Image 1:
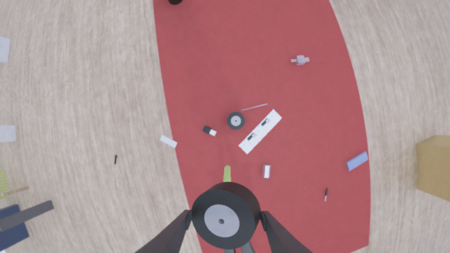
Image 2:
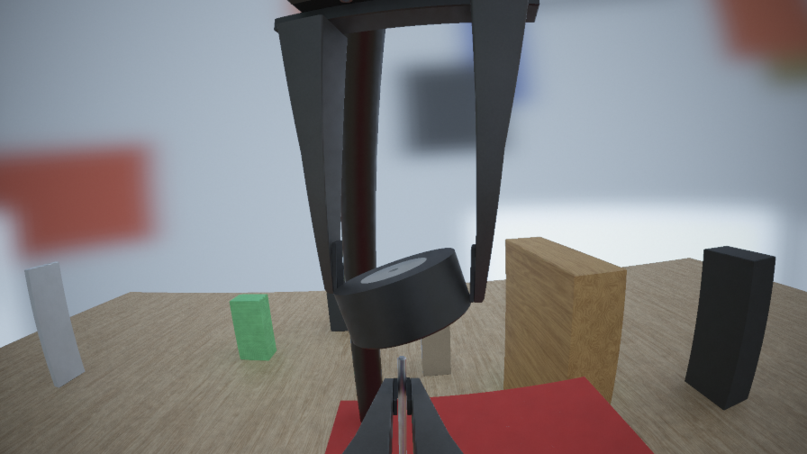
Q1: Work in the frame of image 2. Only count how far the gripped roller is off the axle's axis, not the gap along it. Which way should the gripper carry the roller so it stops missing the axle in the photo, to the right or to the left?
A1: It should carry it to the left.
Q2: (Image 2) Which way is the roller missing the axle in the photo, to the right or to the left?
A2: It's missing it to the right.
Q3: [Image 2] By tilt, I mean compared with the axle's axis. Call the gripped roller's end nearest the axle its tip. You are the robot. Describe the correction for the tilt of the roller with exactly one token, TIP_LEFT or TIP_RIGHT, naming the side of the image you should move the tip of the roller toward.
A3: TIP_LEFT
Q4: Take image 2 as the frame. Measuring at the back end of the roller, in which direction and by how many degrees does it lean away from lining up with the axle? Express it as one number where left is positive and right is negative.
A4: +19°
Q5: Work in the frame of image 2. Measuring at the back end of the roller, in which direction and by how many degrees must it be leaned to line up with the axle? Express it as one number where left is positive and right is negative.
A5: -19°
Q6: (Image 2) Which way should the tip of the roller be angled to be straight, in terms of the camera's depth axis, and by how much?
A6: Away from the camera, 3°
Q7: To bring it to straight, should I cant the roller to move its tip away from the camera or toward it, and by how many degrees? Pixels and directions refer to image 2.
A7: Tip away from the camera, 3°
